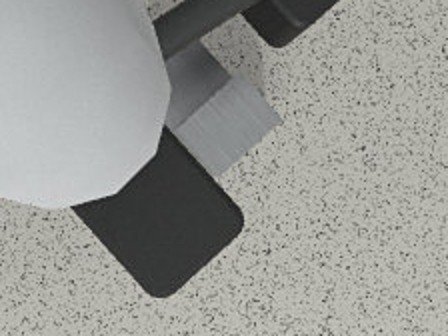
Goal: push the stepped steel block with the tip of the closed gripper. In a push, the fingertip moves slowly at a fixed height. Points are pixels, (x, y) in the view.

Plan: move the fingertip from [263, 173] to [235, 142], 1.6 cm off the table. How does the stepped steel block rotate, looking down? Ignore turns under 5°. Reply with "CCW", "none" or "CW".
none
